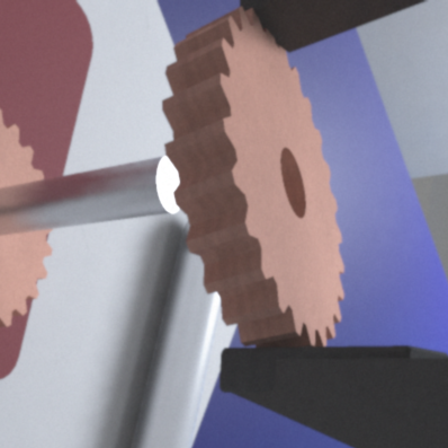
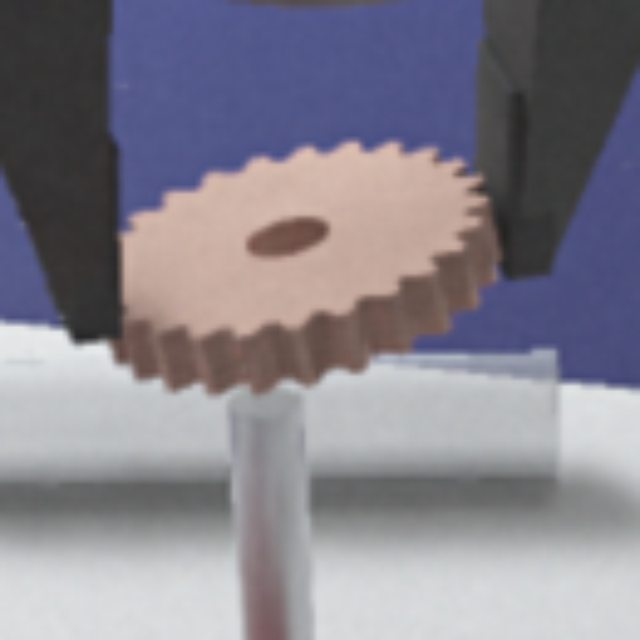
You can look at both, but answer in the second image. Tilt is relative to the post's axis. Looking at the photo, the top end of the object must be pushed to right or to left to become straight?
right
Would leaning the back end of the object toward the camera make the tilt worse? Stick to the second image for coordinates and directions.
Yes
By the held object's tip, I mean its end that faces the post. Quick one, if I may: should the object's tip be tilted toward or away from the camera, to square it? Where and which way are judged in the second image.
Toward
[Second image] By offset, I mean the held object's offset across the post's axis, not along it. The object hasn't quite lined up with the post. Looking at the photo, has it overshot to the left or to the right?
It has overshot to the right.
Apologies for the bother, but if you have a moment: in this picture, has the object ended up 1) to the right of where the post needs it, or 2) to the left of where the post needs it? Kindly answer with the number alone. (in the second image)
1
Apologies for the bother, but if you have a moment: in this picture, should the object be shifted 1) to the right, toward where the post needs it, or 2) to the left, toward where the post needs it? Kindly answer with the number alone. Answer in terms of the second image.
2
